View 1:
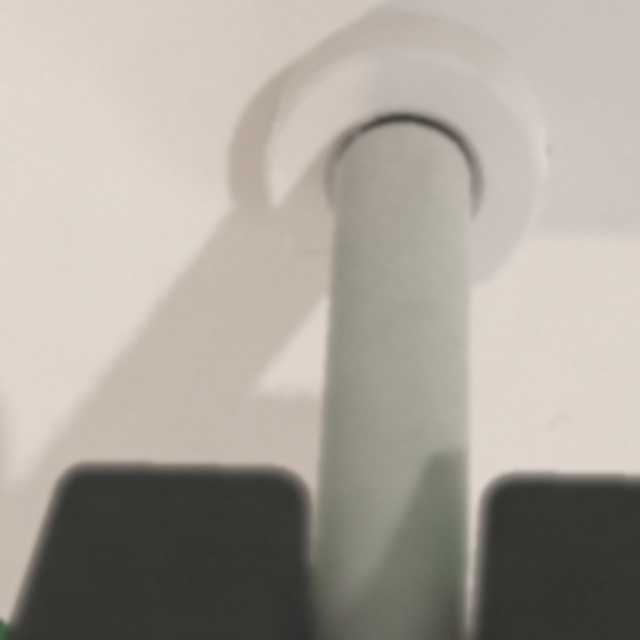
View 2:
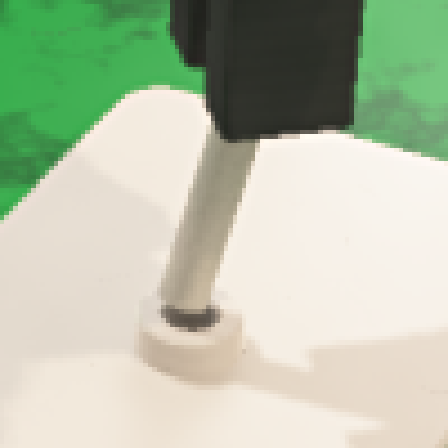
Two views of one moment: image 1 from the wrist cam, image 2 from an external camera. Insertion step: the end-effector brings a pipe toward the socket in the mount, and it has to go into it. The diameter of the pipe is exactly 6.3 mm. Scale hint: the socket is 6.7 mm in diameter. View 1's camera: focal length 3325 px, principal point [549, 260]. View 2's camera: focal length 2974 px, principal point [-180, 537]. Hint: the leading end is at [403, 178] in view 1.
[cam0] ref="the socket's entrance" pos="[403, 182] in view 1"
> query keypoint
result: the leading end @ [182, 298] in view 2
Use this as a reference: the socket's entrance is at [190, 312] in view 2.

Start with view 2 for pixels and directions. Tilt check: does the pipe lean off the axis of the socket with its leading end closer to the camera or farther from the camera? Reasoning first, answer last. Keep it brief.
If it were straight, the pipe would be seen about 55° from end-on
It's seen about 62° from end-on
Its back end leans 62 - 55 = 7° farther from the camera, so its leading end points closer to the camera
Answer: Closer
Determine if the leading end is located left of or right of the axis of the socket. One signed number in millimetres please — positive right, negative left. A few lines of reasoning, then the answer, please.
Leading end at [182, 298], socket at [190, 312]
Gap along the axis ≈ 2.2 mm
Pushed straight in, it lands at [182, 313]
Its miss has a component of 8.8 px left
Scale that way ≈ 8.18 px/mm
Offset = 8.8 / 8.18 = 1.1 mm
Answer: -1.1
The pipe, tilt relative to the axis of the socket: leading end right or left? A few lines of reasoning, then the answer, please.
Leading end at [182, 298]
20 mm back along its center line: [227, 155]
If it were straight, that would be at [191, 158]
The difference has a component of 36.4 px right
At about 8.5 px/mm, that's 36.4 / 8.5 = 4.3 mm
Its back end leans asin(4.3 / 20) = 12° that way, so its leading end points left
Answer: Left
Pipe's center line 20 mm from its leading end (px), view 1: [394, 457]
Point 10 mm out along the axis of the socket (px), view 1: [391, 267]
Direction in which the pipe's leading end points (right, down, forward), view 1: [-0.02, -0.60, 0.80]
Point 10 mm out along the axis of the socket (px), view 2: [195, 244]
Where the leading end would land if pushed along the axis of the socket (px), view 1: [406, 161]
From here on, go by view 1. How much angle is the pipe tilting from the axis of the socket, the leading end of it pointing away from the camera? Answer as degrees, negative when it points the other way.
-13
